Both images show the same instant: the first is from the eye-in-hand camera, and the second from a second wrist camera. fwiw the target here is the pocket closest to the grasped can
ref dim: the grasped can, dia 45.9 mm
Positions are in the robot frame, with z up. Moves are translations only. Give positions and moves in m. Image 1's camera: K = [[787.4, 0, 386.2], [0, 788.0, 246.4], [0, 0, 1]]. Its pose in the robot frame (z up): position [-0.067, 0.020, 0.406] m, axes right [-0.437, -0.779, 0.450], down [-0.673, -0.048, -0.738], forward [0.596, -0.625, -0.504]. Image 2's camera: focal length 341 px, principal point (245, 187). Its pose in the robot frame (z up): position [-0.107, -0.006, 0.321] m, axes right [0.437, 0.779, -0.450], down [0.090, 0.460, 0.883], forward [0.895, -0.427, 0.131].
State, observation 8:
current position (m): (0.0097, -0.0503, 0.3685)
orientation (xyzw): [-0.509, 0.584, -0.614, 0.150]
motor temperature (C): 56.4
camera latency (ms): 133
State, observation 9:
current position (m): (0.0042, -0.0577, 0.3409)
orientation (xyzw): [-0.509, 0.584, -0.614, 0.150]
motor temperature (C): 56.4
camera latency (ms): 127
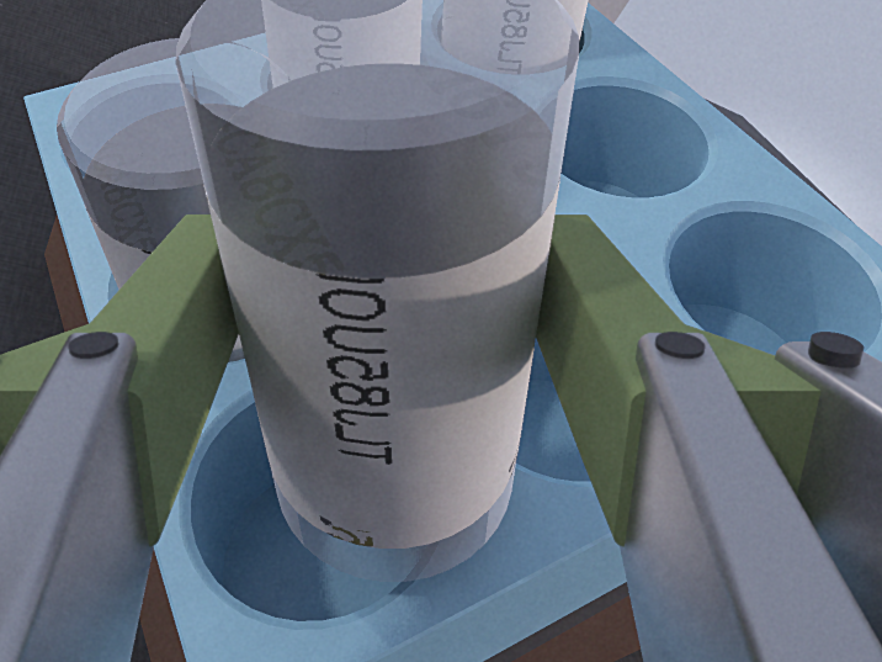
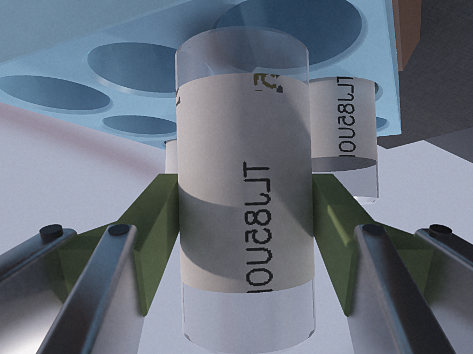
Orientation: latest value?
[-0.509, 0.584, -0.614, 0.150]
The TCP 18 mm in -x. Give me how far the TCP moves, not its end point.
(-0.0180, 0.0000, 0.0000)
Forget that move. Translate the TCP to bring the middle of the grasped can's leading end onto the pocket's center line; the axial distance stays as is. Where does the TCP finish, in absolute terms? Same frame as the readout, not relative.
(0.0097, -0.0449, 0.3335)
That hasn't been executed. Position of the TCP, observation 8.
(0.0097, -0.0503, 0.3685)
